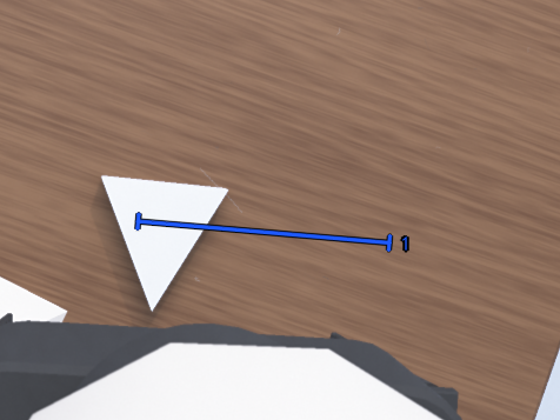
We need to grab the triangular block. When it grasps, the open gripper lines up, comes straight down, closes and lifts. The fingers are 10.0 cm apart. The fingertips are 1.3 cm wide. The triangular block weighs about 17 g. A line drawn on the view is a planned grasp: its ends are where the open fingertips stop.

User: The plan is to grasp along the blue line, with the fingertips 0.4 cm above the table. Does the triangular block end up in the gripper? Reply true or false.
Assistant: false
